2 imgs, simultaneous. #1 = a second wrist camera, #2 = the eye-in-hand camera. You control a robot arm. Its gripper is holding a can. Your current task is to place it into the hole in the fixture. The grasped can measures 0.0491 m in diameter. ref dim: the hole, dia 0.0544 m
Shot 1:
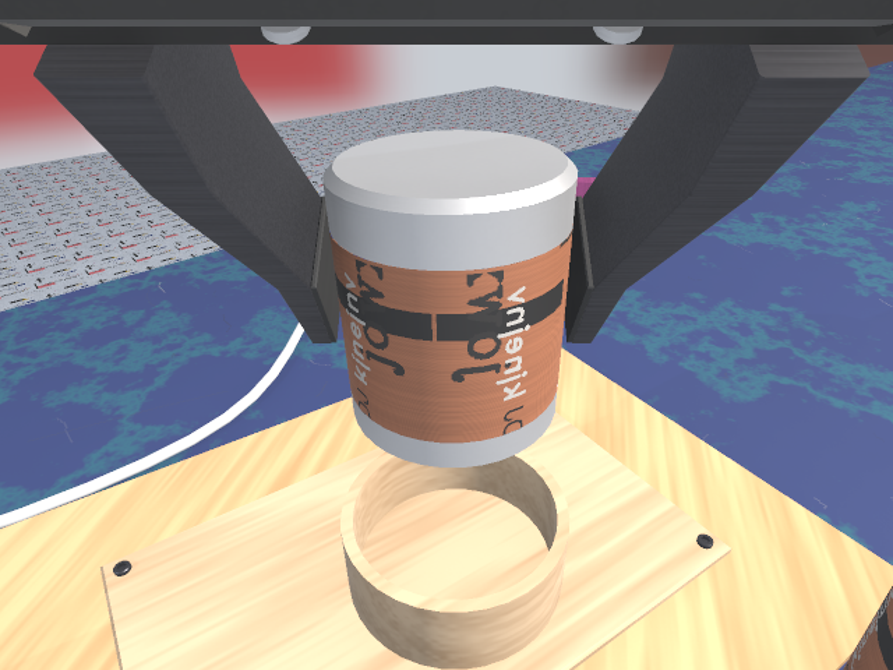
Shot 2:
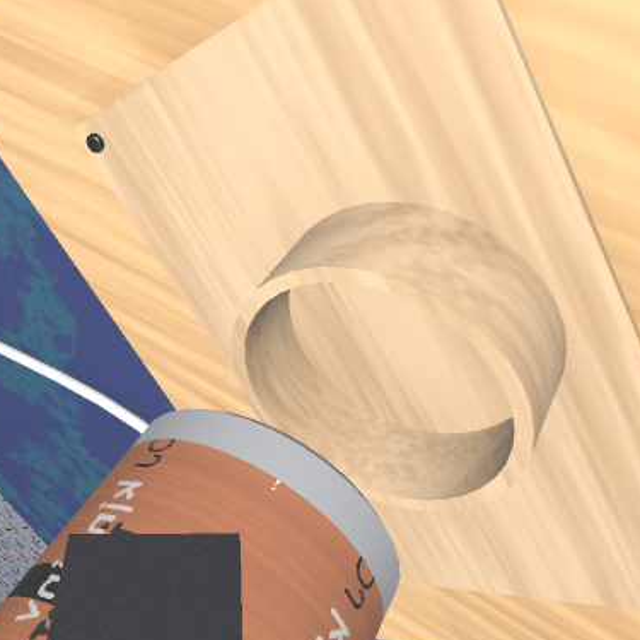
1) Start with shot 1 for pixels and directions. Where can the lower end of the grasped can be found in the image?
(454,402)
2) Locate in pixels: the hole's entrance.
(454,508)
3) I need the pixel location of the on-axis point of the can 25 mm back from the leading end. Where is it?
(452,314)
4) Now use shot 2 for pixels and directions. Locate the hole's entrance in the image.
(366,399)
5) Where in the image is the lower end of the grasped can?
(264,508)
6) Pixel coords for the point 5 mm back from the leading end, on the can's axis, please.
(250,530)
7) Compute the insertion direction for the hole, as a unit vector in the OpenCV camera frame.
[0.55, -0.61, 0.58]
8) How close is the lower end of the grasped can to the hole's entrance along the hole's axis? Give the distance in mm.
32.1 mm
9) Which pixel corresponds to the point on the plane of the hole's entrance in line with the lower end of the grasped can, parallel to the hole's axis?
(342,390)
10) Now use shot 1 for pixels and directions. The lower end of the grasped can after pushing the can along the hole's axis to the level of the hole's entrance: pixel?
(455,495)
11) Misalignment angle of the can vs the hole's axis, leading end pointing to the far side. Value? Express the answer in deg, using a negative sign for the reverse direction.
1
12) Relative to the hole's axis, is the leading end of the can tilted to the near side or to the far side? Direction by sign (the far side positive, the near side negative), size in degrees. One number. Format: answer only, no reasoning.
1
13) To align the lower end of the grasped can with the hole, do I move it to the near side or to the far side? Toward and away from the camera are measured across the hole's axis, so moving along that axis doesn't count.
near side
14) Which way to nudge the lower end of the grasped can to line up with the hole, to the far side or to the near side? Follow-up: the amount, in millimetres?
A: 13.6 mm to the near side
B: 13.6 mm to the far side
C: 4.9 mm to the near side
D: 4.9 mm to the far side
C
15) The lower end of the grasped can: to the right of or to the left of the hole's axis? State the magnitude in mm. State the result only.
right, 0.1 mm
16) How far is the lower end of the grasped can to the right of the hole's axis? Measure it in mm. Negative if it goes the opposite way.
0.1
